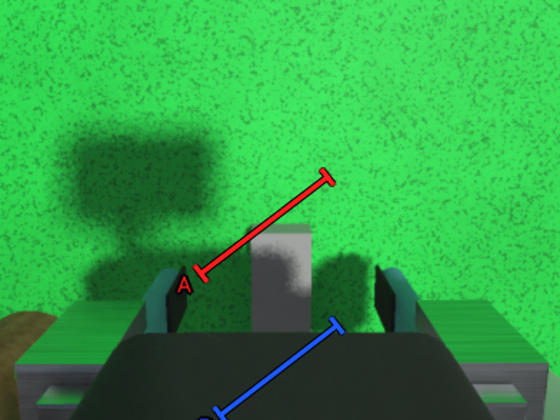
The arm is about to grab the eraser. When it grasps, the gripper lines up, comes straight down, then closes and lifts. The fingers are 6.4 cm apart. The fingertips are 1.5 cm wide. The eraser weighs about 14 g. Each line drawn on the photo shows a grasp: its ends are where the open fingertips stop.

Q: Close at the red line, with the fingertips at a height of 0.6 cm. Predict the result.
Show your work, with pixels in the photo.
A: Open fingertips: (200, 273) and (327, 177)
Way in: clear.
The fingers overlap it by 0.7 cm from their tips.
They meet a corner or a slope.
That's too steep for friction to hold.
Answer: It slips out as the fingers close.
